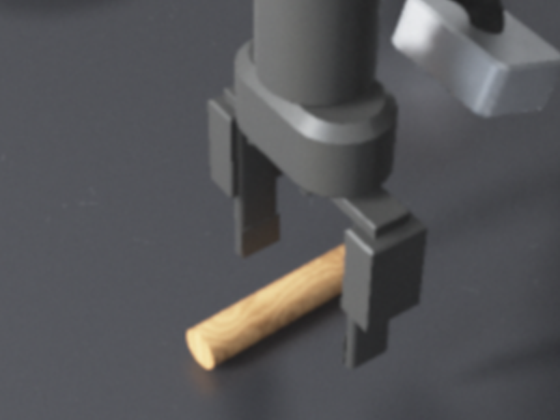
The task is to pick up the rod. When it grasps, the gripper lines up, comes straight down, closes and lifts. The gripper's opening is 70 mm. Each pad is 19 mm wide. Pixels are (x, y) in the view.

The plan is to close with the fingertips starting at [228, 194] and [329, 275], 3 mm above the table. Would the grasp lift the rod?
No
